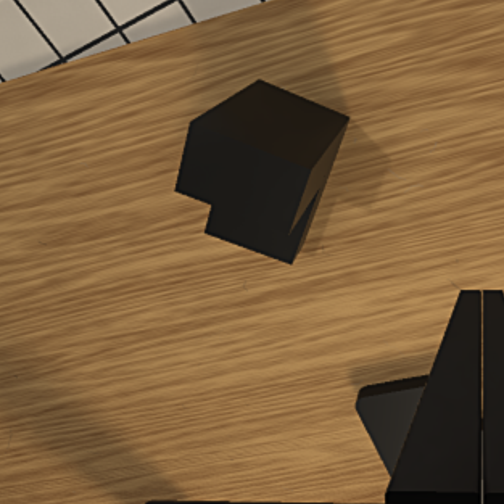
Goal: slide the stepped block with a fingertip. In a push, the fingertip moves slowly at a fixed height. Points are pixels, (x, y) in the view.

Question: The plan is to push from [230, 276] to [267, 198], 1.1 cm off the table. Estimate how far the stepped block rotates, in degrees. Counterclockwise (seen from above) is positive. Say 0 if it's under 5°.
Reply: 0
